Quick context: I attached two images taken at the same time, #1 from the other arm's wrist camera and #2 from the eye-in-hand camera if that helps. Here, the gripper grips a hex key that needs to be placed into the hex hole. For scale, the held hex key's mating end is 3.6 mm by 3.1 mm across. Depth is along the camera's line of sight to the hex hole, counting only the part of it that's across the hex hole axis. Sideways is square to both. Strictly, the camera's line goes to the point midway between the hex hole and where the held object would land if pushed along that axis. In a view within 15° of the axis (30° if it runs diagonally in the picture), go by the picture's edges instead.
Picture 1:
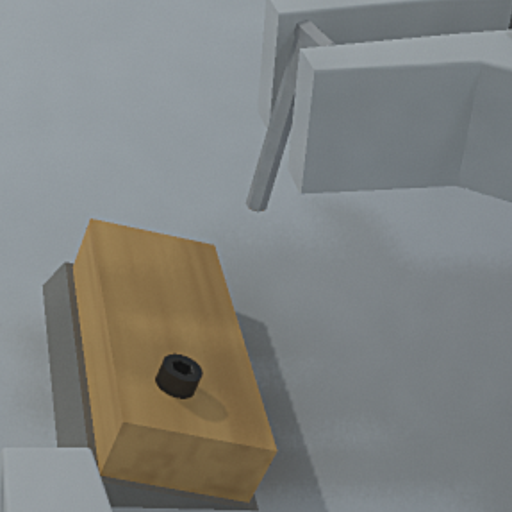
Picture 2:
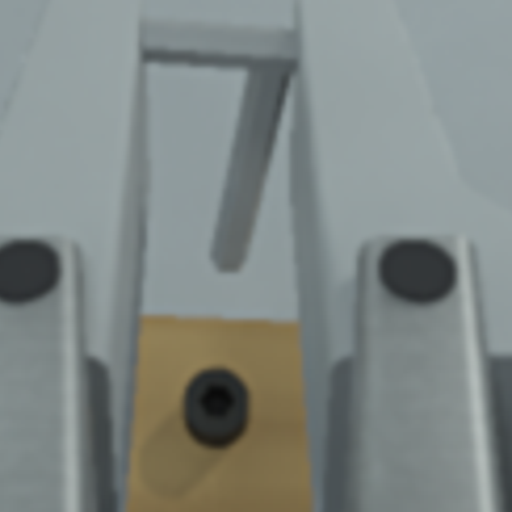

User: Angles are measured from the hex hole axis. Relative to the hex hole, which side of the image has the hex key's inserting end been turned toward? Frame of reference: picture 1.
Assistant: Right

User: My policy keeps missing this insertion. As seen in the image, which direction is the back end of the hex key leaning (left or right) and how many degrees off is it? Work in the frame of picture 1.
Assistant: Left, 7.5 degrees

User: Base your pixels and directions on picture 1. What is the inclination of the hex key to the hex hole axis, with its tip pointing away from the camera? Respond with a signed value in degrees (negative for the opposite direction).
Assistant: -4.1

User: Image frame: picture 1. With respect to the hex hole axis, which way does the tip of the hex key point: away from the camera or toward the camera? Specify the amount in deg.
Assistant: Toward, 4.1 degrees

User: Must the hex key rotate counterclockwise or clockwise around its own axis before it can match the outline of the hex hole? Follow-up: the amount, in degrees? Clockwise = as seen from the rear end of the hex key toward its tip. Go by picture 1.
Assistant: Can't tell exactly from this view: somewhere between 26.0 degrees clockwise and 5.0 degrees counterclockwise. A closer look or another angle would help.

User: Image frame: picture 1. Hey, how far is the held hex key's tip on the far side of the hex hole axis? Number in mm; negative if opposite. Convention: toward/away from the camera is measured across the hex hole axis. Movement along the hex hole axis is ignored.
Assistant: 1.3

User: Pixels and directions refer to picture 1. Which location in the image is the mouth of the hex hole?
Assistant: [183, 367]

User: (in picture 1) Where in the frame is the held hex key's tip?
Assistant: [255, 207]

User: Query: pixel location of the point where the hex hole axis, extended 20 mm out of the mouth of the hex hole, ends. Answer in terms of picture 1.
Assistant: [222, 282]

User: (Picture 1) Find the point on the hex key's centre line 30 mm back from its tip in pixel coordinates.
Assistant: [306, 35]

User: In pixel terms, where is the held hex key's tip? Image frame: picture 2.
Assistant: [227, 259]

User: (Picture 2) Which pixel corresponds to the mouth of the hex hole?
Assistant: [216, 400]

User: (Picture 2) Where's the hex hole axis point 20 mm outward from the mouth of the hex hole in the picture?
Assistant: [215, 324]

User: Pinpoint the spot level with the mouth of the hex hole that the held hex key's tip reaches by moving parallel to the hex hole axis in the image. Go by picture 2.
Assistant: [226, 403]

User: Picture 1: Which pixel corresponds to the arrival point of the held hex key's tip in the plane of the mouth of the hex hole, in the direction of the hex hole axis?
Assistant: [183, 363]

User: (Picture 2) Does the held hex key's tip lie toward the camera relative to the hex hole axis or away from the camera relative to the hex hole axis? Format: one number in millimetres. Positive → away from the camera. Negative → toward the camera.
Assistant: -0.4
